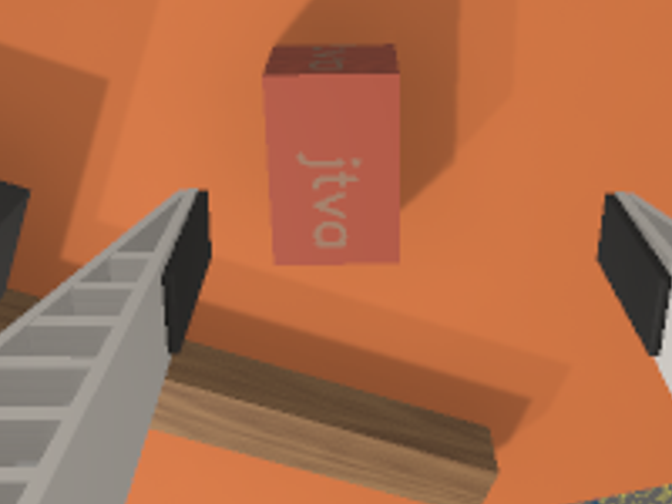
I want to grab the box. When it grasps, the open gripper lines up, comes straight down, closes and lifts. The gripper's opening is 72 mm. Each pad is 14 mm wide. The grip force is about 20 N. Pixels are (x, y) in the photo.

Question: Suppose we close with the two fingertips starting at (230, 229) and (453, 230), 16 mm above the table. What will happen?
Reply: It's held firmly, and lifts cleanly.
